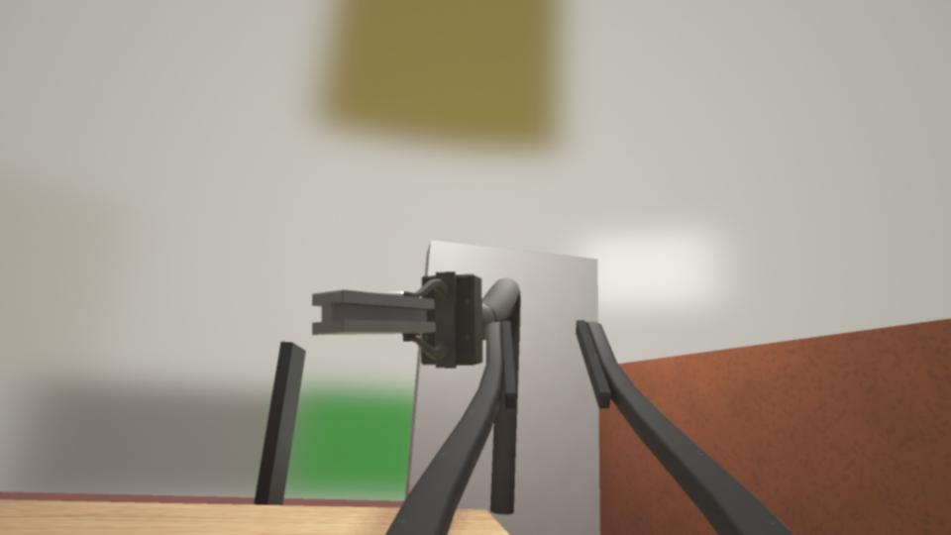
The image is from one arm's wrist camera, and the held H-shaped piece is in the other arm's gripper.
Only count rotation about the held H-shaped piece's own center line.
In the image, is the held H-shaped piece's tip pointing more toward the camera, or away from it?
Toward

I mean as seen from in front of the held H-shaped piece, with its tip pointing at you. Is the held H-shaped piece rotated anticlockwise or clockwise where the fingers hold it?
Anticlockwise
